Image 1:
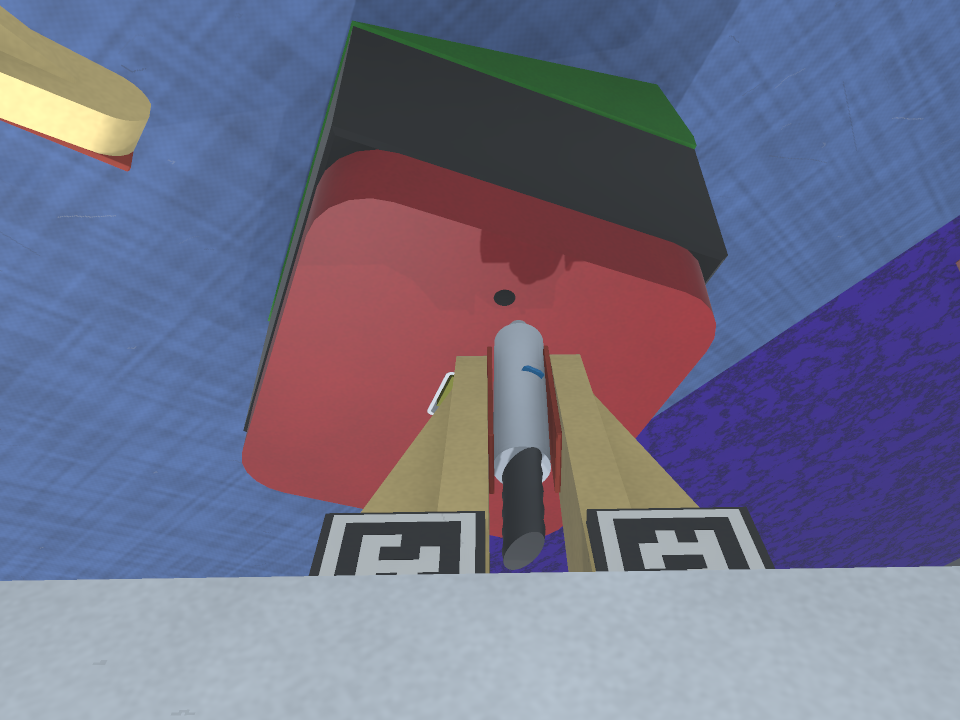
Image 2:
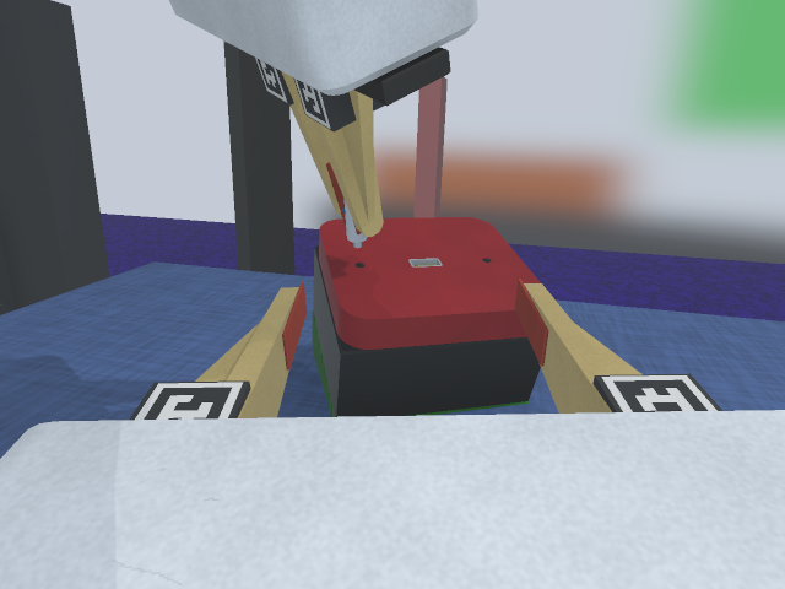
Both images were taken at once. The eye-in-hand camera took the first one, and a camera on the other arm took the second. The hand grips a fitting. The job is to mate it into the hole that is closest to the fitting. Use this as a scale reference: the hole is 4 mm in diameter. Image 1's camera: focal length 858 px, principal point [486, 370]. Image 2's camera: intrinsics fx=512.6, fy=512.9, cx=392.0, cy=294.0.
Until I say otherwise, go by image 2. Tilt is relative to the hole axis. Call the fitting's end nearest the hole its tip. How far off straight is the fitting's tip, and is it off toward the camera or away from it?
6°, away from the camera

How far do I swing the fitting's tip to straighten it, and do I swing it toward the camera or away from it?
6°, toward the camera

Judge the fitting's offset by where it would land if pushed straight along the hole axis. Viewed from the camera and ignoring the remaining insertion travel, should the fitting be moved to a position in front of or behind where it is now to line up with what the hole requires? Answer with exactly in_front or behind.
in_front
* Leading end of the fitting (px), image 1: [518, 327]
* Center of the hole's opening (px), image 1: [504, 297]
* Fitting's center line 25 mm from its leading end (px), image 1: [520, 422]
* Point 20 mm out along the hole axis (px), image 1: [507, 378]
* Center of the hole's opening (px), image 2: [359, 265]
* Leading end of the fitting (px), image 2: [357, 245]
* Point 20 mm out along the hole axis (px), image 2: [363, 222]
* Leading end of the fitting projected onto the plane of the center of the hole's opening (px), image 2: [356, 262]
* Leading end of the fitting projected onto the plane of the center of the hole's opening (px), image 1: [516, 296]

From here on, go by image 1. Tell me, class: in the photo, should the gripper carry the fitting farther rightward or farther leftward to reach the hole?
It should carry it farther leftward.

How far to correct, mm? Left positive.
2 mm
